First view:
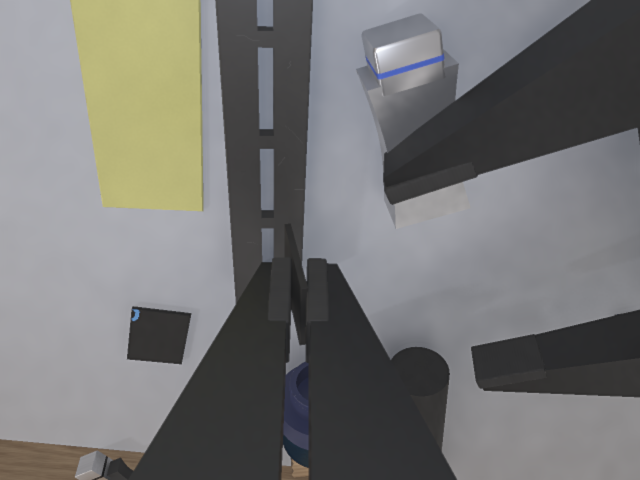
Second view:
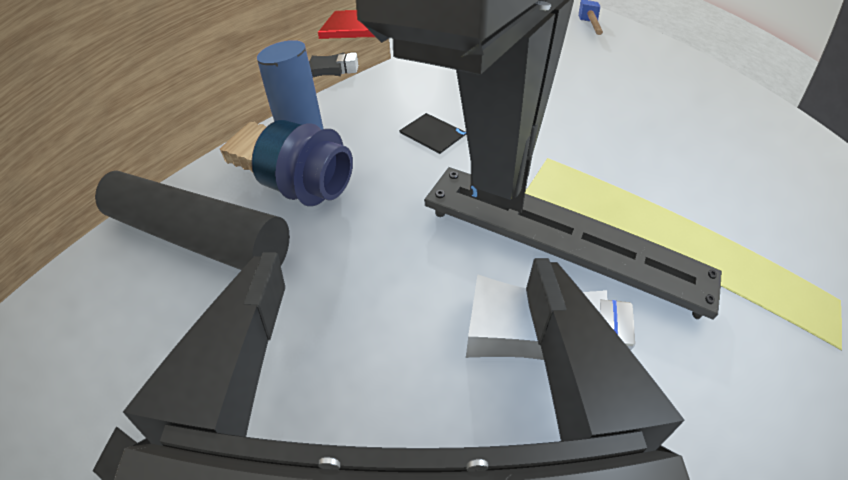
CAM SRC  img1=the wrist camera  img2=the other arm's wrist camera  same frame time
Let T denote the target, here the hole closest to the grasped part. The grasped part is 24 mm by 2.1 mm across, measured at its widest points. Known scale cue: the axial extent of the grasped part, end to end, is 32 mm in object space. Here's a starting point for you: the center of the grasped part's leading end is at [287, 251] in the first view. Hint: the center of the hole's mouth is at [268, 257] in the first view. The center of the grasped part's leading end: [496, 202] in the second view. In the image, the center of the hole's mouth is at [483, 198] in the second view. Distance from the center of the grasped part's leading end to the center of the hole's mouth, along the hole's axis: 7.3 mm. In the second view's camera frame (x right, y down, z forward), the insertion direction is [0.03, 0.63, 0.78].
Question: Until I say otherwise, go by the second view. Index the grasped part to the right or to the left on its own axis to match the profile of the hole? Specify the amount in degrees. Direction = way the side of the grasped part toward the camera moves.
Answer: Left, 1°
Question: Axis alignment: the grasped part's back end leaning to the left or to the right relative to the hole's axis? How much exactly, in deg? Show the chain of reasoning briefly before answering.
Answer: Leading end at [496, 202]
10 mm back along its center line: [497, 187]
If it were straight, that would be at [498, 185]
The difference has a component of 0.7 px to the left
At about 2.39 px/mm, that's 0.7 / 2.39 = 0.3 mm
Its back end leans asin(0.3 / 10) = 2° that way, so its leading end points to the right
=> Left, 2°
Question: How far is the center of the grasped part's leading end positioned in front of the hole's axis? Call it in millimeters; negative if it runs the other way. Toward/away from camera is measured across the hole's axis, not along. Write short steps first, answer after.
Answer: The second view: leading end at [496, 202], hole at [483, 198]
The first view: leading end at [287, 251], hole at [268, 257]
Let g be the gap along the axis, d the offset away from the second view's camera, and s the offset to the right in the second view
s ≈ 5.8 mm
In the second view it looks -1.1 mm out along the axis: 0.7 g + 0.71 d - 0.01 s = -1.1
In the first view it looks 6.7 mm across the axis (right is positive): -0.96 d - 0.28 s = 6.7
Solving: g = 7.3 mm, d = -8.7 mm
=> +8.7
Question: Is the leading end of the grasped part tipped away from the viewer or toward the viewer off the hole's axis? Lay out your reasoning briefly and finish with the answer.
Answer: Leading end at [496, 202]
10 mm back along its center line: [497, 187]
If it were straight, that would be at [498, 185]
The difference has a component of 1.4 px toward the viewer
At about 1.64 px/mm, that's 1.4 / 1.64 = 0.9 mm
Its back end leans asin(0.9 / 10) = 5° that way, so its leading end points away from the viewer
=> Away
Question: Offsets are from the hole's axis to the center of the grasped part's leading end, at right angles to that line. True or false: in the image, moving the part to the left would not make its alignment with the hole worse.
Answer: True
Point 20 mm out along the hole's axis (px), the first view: [270, 295]
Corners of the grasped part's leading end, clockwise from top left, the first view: [284, 223], [290, 223], [290, 277], [284, 278]
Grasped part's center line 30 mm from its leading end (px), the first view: [302, 313]
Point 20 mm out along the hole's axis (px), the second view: [486, 165]
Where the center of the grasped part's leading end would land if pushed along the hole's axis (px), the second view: [494, 213]
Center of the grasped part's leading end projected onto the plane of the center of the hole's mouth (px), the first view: [286, 239]
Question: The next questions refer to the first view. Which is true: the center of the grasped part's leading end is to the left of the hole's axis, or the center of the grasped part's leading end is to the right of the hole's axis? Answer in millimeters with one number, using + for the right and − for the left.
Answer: +7.0
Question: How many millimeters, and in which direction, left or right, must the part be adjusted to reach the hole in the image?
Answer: 7.0 mm, left
